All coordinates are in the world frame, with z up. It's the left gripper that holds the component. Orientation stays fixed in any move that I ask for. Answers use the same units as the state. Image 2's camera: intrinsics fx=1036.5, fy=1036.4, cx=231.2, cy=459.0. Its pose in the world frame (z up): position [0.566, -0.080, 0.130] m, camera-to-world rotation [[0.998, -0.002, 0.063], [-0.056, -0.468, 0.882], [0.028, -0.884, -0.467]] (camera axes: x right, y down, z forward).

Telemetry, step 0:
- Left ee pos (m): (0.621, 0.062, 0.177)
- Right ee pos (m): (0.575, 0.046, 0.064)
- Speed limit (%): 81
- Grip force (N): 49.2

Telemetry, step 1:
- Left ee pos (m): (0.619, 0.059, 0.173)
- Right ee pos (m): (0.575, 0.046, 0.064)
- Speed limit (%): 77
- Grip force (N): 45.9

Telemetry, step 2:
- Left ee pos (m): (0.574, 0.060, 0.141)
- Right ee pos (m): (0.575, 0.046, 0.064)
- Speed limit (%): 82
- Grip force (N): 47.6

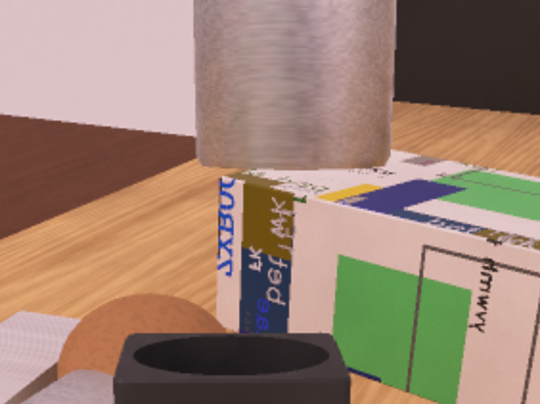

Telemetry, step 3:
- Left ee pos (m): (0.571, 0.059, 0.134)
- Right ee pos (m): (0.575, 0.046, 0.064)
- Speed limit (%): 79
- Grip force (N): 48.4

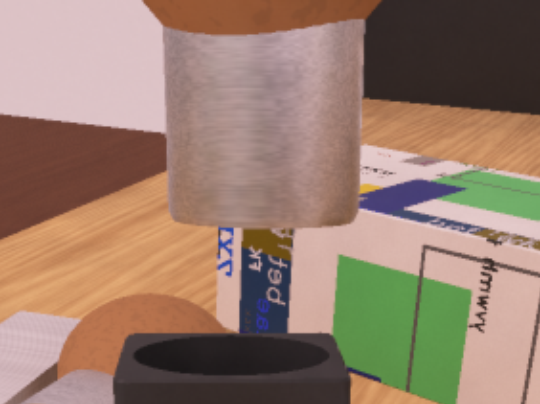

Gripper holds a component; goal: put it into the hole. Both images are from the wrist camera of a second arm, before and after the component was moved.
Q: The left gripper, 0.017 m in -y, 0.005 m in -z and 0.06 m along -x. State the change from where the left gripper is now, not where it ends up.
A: (-0.060, -0.017, -0.005)
